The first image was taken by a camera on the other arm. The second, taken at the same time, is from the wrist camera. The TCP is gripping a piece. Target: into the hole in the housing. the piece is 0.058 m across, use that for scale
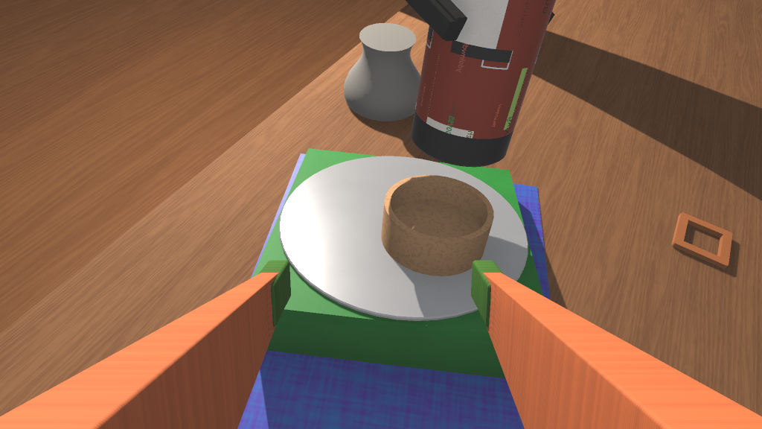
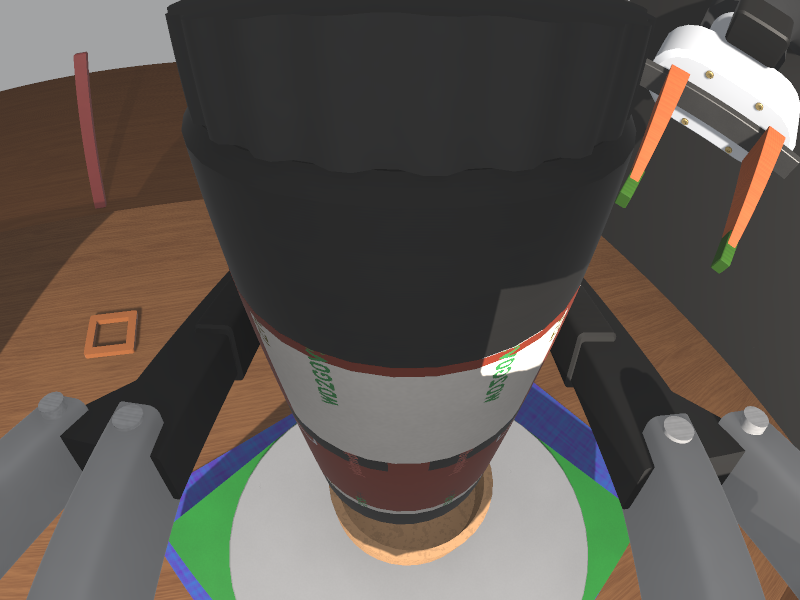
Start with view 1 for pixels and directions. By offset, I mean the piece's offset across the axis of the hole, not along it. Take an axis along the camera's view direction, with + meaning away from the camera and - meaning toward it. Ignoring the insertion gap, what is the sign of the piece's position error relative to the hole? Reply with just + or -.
+
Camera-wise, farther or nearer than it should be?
Farther
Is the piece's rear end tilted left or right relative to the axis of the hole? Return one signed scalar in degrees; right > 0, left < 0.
2
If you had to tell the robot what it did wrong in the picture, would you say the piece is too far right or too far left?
I'd say it's too far right.
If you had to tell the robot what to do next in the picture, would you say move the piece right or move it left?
I'd say move it left.
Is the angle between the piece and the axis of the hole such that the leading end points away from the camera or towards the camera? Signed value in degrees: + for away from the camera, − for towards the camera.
-2
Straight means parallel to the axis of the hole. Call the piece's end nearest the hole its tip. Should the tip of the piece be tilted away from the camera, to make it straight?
Yes
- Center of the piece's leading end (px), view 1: (457, 143)
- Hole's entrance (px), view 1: (438, 205)
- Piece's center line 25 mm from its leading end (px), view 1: (467, 104)
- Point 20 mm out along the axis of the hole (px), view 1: (443, 180)
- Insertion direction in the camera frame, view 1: [-0.07, 0.78, 0.62]
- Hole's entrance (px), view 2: (412, 479)
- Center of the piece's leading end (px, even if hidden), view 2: (402, 443)
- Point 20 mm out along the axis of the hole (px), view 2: (415, 465)
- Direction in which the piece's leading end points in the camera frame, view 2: [0.00, 0.65, 0.76]
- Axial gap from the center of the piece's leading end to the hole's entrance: 44 mm
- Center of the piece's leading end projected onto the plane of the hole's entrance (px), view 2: (396, 478)
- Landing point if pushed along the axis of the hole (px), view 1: (445, 202)
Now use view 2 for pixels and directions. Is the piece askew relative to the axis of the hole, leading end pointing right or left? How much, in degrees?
3° right
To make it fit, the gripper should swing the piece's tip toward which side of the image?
Left
